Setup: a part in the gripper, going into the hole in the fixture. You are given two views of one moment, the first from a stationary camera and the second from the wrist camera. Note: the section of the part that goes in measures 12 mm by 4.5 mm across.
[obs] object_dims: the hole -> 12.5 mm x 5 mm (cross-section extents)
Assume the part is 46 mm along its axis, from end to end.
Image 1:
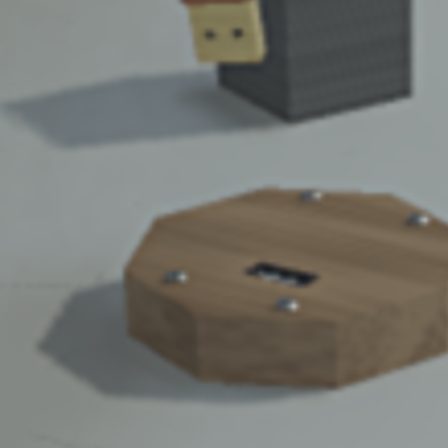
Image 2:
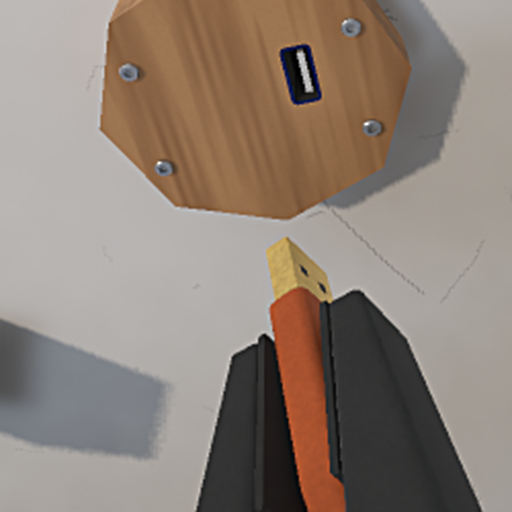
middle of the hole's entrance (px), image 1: (281, 274)
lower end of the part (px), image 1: (231, 57)
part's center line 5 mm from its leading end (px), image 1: (226, 32)
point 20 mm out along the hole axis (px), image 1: (277, 174)
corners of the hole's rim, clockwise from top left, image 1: (246, 272), (261, 263), (316, 276), (302, 286)
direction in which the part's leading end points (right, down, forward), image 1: [0.10, 0.81, 0.58]
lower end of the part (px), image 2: (296, 261)
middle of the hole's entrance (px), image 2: (300, 75)
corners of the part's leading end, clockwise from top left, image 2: (264, 249), (286, 234), (326, 272), (305, 286)
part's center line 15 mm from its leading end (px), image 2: (313, 333)
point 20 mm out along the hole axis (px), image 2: (304, 131)
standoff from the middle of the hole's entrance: 39 mm
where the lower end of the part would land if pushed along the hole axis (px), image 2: (291, 128)
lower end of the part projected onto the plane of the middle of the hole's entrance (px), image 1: (240, 252)
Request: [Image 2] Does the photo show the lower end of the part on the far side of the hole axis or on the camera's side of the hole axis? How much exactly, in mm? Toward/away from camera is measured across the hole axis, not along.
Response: 13 mm to the far side
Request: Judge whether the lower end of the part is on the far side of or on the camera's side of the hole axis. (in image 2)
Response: far side
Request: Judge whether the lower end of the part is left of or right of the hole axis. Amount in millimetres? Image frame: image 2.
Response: 2 mm left
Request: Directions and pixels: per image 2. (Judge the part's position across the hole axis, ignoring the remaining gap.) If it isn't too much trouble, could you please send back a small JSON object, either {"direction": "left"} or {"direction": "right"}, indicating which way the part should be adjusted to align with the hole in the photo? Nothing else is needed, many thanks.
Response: {"direction": "right"}
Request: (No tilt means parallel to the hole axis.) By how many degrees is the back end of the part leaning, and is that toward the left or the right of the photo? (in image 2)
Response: 8°, toward the right.
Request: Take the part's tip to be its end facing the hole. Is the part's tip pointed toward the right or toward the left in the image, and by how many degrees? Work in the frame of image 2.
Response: Toward the left, 8°
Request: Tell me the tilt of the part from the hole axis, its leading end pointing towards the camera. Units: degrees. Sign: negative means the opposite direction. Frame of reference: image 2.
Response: +1
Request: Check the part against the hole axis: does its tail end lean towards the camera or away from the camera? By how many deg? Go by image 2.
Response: 1 degree away
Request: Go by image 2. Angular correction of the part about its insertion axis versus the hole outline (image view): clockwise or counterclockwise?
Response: clockwise
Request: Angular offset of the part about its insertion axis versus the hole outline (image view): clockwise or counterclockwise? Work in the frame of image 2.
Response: counterclockwise
